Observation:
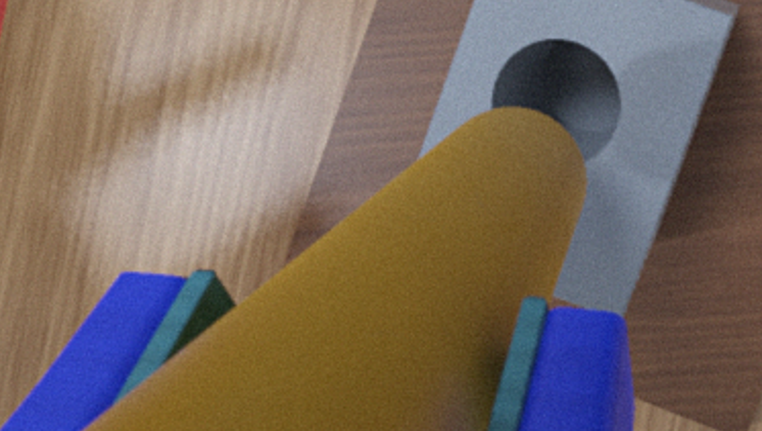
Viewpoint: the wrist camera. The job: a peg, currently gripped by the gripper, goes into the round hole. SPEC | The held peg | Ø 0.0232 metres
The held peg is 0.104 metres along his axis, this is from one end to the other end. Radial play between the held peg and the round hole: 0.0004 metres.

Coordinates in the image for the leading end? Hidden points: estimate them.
(512, 179)
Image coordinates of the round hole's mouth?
(556, 103)
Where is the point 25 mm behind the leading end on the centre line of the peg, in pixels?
(478, 228)
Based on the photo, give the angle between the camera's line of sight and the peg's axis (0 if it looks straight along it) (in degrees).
17
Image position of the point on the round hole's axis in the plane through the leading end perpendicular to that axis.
(517, 129)
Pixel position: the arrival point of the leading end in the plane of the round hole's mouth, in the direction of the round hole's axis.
(551, 146)
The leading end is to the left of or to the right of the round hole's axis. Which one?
Left
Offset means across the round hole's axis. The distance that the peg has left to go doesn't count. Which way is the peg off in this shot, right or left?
It's off to the left.
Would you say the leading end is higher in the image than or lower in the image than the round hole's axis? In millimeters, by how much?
7.8 mm lower
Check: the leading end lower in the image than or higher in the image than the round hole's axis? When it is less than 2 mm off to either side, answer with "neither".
Lower
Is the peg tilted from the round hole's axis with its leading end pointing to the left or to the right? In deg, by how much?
6° left
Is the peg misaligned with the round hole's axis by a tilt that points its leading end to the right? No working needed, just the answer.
No
